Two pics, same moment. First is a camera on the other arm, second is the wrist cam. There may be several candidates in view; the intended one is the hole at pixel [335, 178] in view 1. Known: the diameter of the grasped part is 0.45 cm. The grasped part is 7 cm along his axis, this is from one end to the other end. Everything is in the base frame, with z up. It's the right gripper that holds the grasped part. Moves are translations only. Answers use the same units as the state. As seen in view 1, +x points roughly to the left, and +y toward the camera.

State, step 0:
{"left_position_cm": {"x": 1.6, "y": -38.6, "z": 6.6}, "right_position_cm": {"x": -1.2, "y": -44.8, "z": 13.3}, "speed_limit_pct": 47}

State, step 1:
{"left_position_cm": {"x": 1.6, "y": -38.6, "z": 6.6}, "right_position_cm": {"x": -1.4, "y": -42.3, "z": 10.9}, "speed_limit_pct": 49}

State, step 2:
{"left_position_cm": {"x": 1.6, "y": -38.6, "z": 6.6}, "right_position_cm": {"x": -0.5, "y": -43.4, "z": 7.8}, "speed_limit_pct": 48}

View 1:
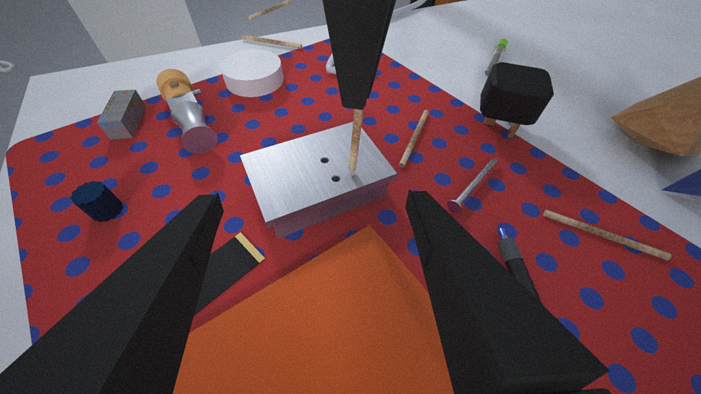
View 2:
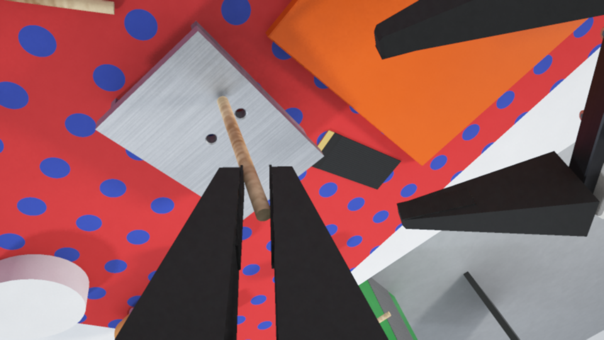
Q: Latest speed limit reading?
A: 48%

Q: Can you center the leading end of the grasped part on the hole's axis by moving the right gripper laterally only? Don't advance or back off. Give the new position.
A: {"x": 0.5, "y": -43.0, "z": 7.8}

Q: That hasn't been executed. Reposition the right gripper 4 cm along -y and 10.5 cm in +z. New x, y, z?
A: {"x": -0.5, "y": -47.4, "z": 18.3}
